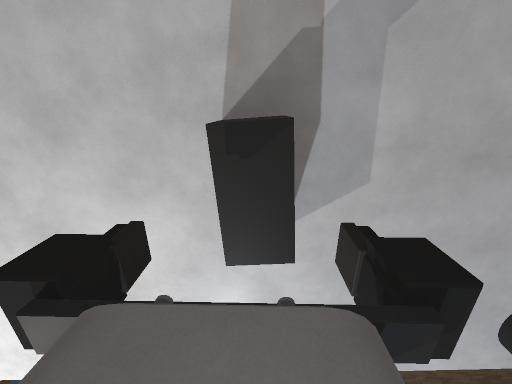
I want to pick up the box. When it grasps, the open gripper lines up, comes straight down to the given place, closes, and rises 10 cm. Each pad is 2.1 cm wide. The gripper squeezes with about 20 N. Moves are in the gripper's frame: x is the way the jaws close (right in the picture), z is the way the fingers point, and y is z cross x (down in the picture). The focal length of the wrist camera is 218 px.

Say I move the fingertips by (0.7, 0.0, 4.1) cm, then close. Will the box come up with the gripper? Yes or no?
No

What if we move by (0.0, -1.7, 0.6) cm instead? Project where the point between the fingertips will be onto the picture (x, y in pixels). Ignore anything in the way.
(241, 207)

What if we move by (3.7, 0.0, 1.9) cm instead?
(307, 224)
